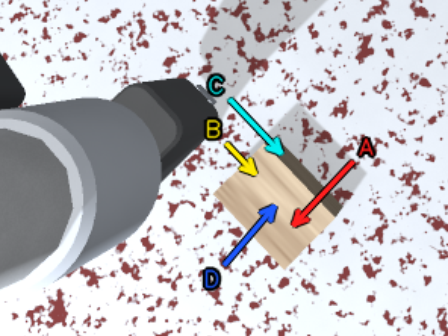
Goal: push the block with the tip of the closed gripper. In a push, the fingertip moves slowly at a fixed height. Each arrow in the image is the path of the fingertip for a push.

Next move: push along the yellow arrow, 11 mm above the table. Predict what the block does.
It slides along with almost no turn.
